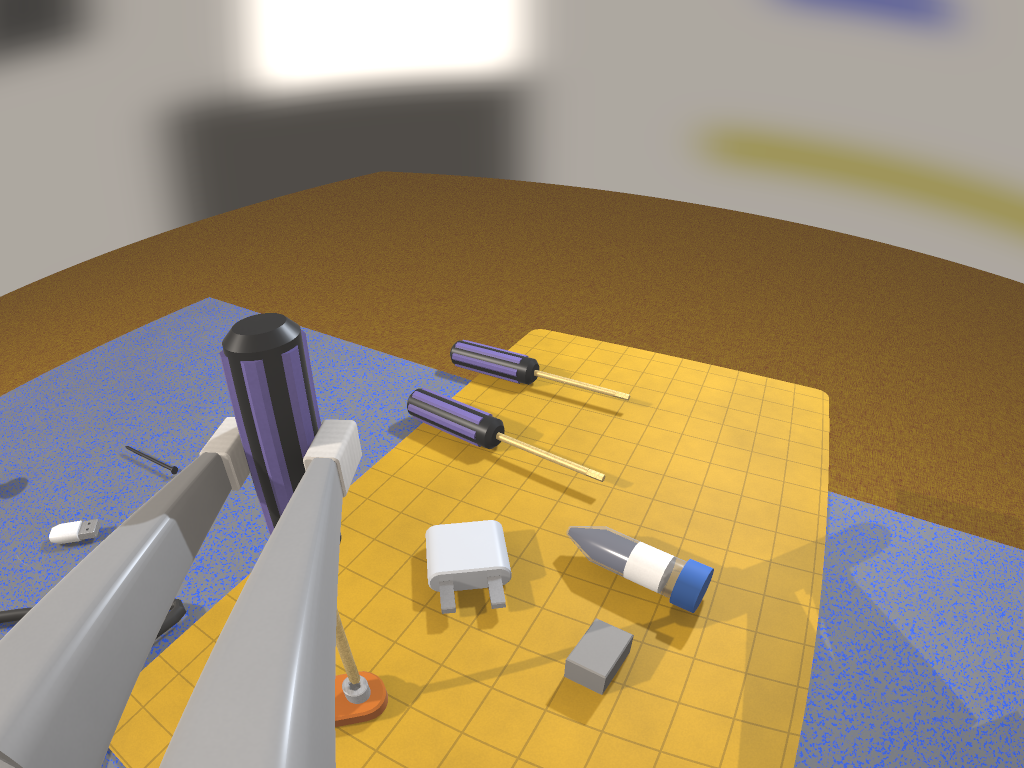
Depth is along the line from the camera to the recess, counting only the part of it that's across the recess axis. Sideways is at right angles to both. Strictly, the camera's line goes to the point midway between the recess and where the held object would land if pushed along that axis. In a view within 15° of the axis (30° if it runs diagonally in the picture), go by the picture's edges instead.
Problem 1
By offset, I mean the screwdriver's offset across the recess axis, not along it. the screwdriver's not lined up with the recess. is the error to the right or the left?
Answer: to the right
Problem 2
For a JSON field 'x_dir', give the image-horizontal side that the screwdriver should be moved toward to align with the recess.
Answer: left
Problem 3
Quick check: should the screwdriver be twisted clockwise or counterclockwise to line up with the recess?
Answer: counterclockwise
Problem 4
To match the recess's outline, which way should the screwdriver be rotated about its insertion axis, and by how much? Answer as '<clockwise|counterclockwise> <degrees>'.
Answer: counterclockwise 20
